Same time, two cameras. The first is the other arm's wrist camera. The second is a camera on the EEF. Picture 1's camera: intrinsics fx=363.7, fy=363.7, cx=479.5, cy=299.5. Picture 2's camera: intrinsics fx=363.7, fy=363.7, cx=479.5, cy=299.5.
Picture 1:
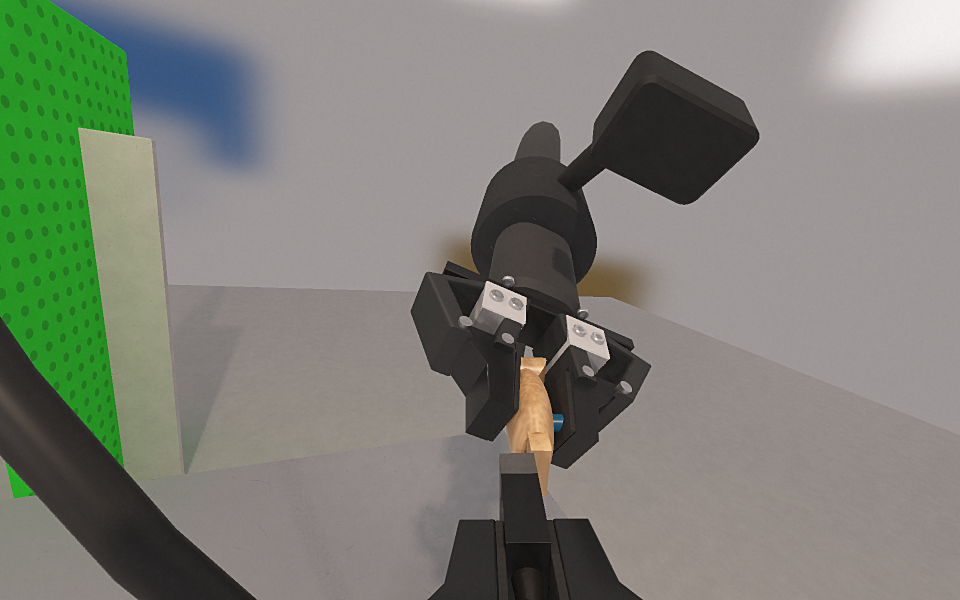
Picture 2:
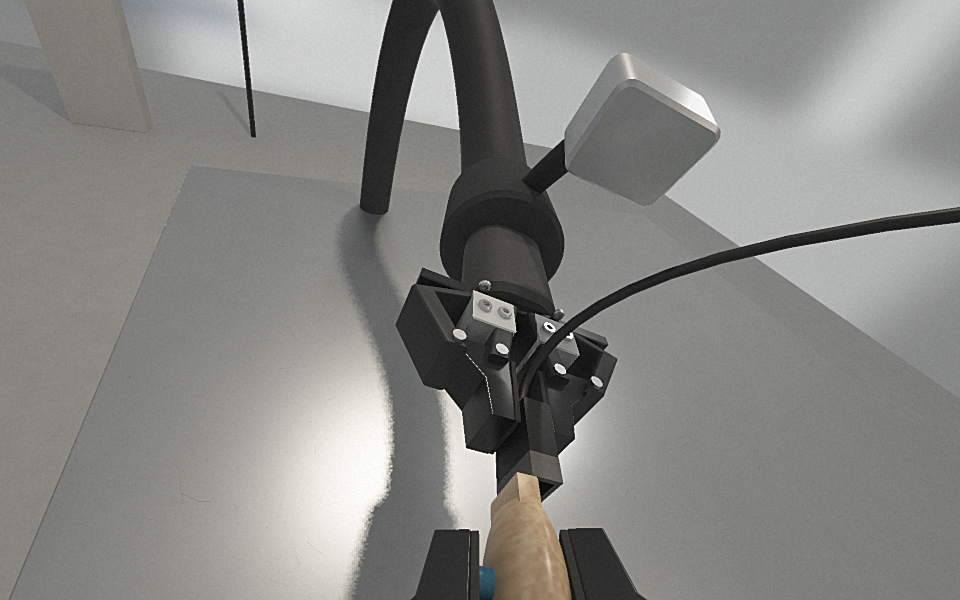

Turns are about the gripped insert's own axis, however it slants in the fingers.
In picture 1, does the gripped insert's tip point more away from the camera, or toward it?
Toward

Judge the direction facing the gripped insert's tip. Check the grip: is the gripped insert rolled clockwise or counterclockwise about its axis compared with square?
Counterclockwise

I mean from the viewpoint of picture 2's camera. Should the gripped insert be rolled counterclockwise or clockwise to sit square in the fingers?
Counterclockwise
